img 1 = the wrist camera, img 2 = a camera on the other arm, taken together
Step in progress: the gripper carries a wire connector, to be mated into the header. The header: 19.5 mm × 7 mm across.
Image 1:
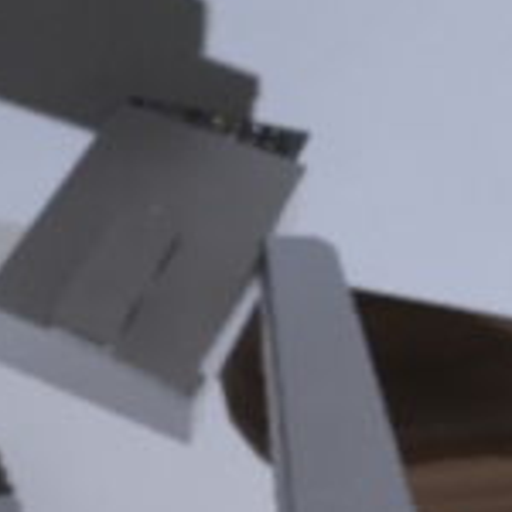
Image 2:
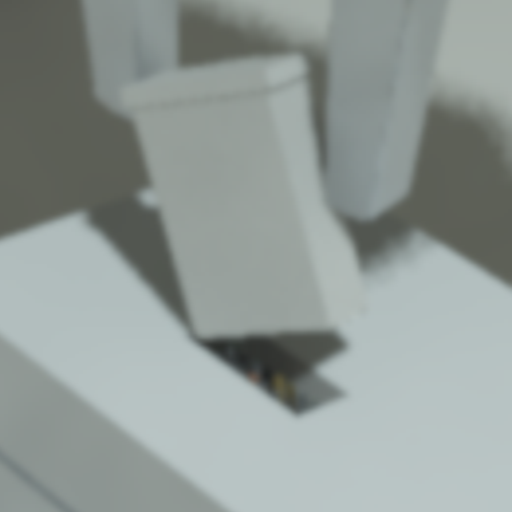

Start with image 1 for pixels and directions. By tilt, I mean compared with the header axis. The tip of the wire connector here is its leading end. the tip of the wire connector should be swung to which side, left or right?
left
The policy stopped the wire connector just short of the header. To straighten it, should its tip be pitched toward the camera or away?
Its tip should be pitched toward the camera.
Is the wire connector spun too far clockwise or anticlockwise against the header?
anticlockwise
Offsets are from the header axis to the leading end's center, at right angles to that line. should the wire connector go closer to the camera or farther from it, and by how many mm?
farther from the camera, 2 mm
